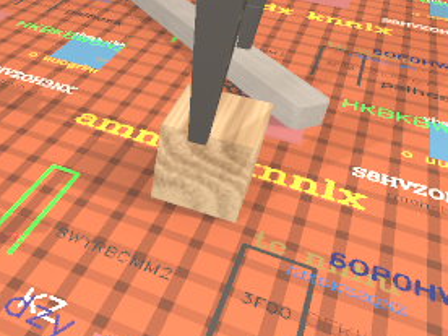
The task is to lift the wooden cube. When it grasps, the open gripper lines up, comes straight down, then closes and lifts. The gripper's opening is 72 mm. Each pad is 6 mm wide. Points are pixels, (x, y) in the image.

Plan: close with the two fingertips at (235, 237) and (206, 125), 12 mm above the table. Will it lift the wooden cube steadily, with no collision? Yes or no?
Yes
